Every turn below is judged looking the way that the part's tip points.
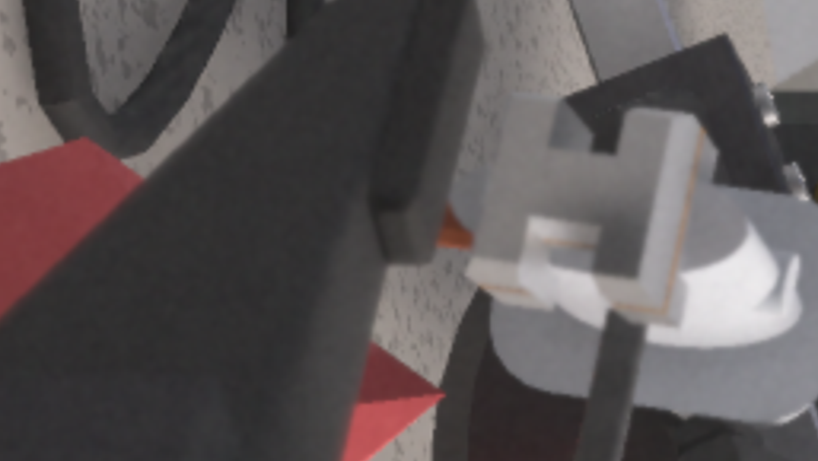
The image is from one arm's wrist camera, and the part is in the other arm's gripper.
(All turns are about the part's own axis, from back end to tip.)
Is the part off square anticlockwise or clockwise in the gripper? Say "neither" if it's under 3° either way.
Anticlockwise
